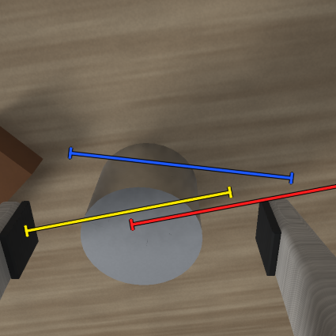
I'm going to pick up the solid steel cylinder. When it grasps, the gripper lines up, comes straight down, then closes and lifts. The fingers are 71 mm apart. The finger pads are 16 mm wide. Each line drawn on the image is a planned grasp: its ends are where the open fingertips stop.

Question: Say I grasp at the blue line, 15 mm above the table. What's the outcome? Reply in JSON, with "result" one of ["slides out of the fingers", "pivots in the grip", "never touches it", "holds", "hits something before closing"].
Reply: {"result": "slides out of the fingers"}
